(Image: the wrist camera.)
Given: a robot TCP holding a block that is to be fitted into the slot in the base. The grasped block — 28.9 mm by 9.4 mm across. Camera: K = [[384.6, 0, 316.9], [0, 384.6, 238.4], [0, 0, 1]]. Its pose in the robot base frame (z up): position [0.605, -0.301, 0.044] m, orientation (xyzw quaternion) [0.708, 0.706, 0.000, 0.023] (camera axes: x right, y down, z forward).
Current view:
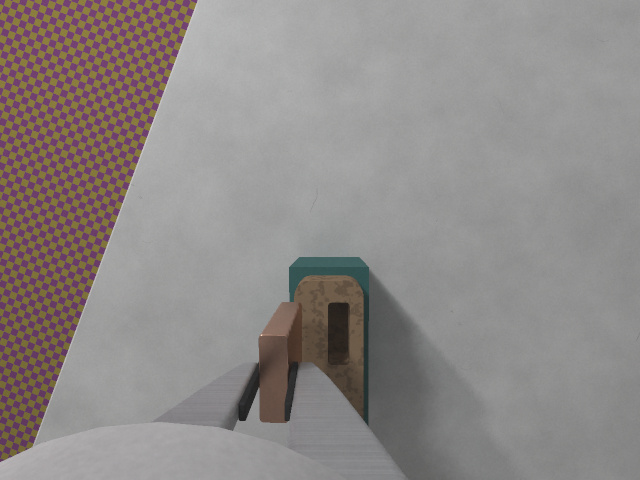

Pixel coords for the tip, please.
(291, 334)

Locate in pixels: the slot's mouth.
(338, 333)

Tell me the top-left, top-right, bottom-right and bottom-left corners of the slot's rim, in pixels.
(328, 302), (349, 302), (349, 365), (328, 364)

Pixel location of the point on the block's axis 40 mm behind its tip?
(276, 372)

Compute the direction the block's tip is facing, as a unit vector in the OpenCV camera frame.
[0.06, -0.07, 1.00]

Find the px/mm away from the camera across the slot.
2.1

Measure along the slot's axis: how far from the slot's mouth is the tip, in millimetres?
14.1 mm

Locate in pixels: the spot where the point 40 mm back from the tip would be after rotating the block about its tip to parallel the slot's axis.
(279, 368)

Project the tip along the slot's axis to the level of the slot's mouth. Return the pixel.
(294, 326)

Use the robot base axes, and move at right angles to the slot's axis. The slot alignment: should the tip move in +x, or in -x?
+x

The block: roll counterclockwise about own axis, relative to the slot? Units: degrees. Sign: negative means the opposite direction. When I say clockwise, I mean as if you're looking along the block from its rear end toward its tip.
0

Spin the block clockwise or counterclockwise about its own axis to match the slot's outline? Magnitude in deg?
0°

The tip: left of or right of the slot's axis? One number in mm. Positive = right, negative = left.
-21.4

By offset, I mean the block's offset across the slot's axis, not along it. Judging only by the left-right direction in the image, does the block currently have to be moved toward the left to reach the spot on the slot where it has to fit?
No

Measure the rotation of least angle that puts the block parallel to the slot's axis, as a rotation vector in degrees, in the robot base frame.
[-1, -2, 0]

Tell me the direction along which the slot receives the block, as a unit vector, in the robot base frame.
[0.00, 0.00, -1.00]

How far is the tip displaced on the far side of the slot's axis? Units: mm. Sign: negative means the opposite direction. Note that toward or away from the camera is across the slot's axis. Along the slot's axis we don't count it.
-0.9

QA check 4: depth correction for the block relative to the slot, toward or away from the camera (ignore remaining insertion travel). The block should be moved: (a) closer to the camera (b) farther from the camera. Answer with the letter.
b

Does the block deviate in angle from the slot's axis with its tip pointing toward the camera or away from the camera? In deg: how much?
Toward, 2°

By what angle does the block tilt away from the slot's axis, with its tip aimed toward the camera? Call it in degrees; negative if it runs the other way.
2
